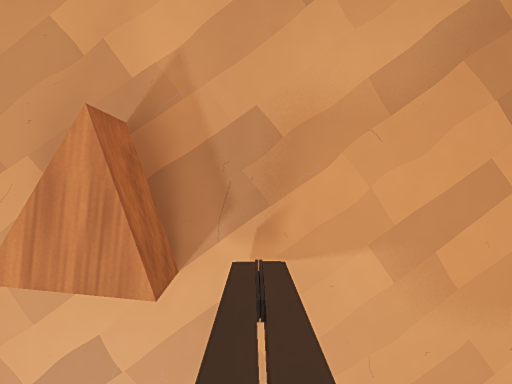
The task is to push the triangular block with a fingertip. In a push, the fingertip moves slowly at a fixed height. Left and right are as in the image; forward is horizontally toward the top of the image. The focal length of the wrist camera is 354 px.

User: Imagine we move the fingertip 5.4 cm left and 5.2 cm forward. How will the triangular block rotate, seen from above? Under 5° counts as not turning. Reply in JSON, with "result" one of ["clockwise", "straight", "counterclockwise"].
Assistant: {"result": "counterclockwise"}

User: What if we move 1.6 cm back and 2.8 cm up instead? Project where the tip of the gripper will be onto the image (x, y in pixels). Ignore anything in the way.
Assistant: [262, 370]

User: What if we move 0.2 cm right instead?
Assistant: [264, 269]
